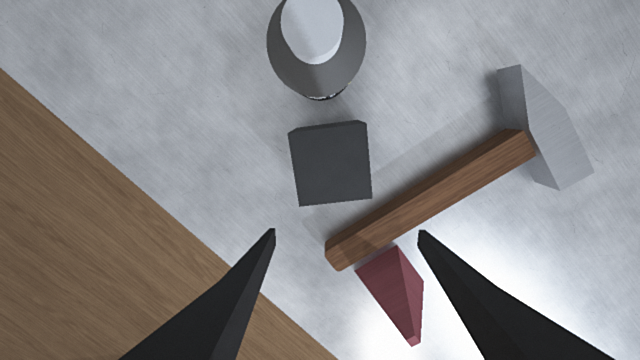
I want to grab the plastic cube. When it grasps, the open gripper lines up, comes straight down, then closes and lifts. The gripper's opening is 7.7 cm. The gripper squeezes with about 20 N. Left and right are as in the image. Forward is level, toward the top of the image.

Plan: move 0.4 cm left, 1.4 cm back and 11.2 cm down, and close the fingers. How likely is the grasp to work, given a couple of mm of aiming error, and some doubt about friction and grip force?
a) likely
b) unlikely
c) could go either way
b
